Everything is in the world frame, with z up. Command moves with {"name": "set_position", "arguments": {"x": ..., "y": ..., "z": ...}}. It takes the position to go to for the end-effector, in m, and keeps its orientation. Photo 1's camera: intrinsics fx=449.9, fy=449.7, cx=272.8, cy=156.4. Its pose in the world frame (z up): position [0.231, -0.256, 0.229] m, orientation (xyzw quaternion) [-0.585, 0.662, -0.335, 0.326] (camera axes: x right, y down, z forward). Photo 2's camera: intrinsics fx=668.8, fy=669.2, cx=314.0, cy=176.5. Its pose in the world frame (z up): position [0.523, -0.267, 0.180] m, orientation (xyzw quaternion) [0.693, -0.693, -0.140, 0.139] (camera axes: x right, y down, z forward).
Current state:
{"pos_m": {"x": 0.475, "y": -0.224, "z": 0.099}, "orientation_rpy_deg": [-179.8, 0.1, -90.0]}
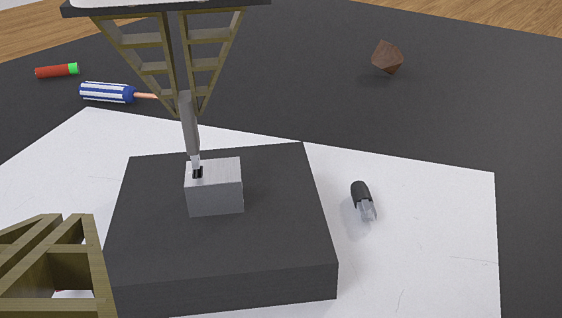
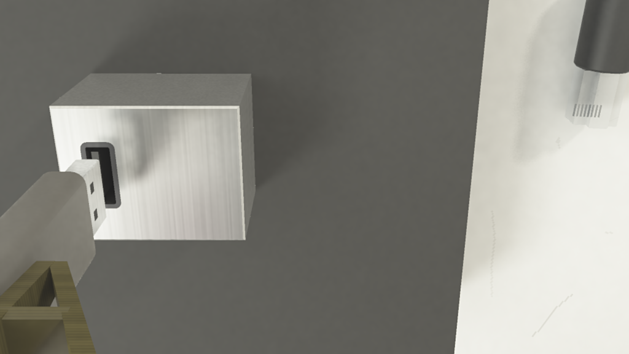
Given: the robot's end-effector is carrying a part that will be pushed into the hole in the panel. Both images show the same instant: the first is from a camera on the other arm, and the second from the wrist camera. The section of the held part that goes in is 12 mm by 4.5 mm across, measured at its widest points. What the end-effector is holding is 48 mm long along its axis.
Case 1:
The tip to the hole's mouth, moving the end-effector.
{"name": "set_position", "arguments": {"x": 0.475, "y": -0.224, "z": 0.093}}
